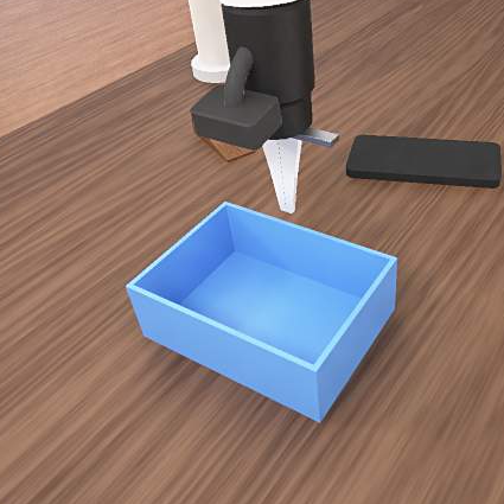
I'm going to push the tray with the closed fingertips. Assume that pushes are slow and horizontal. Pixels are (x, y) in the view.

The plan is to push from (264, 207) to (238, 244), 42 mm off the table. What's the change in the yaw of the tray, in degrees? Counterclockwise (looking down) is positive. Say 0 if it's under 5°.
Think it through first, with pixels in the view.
In the view, it goes mostly down.
The center of mass is at (267, 305). Projected to the push's height, it's at (264, 285).
The push's line passes left of the center of mass.
Pushing down, left of the center of mass, turns it counterclockwise.
Answer: 10
